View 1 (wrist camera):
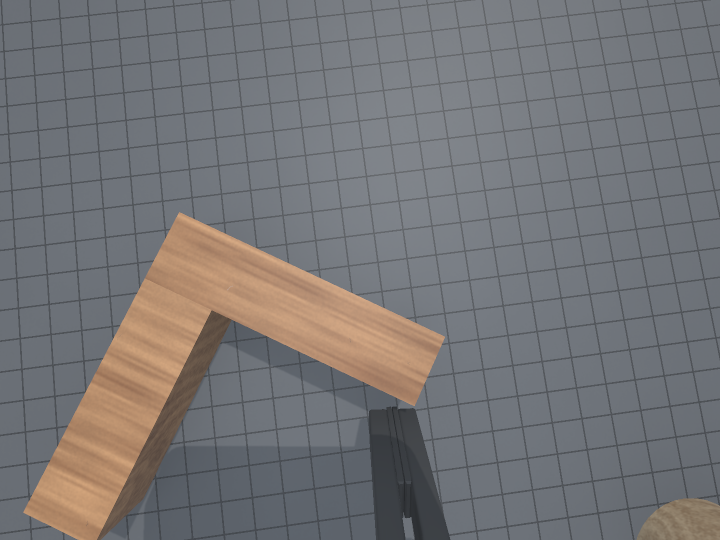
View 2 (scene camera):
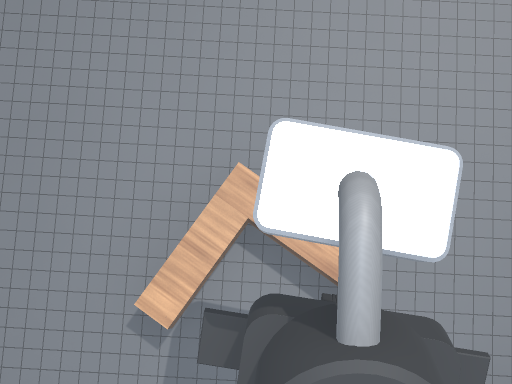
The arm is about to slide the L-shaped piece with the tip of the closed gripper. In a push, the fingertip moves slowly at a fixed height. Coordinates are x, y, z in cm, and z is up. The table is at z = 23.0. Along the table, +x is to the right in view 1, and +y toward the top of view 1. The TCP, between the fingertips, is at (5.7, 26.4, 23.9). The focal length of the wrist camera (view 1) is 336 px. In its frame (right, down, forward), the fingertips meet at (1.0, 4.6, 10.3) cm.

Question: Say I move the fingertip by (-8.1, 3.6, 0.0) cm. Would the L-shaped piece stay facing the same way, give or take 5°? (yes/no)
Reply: yes

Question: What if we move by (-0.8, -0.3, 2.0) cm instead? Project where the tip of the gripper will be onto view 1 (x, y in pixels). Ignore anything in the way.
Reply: (369, 462)
